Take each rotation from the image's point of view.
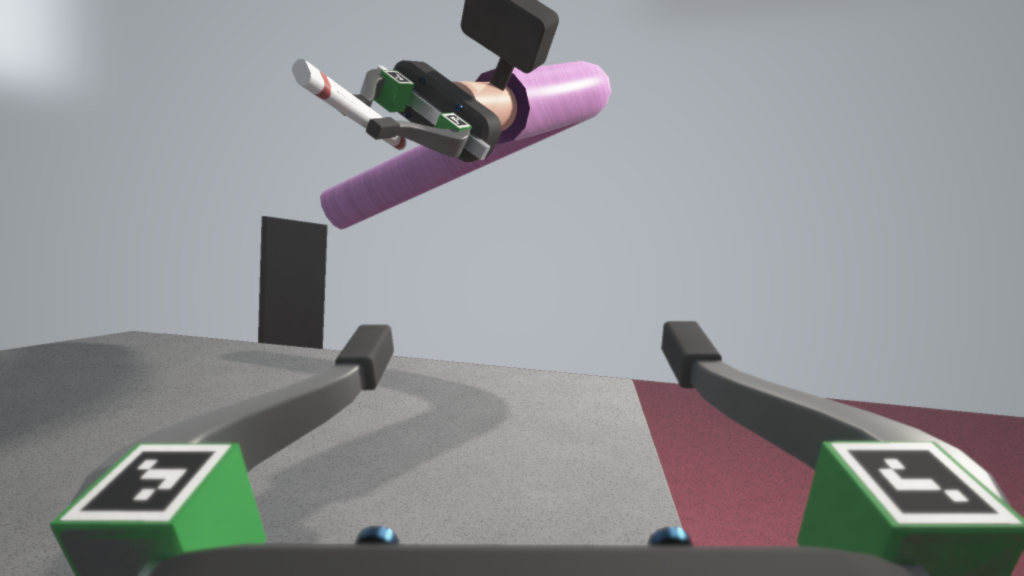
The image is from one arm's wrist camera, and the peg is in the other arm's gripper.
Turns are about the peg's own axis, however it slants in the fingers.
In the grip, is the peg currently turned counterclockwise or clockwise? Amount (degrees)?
23° clockwise
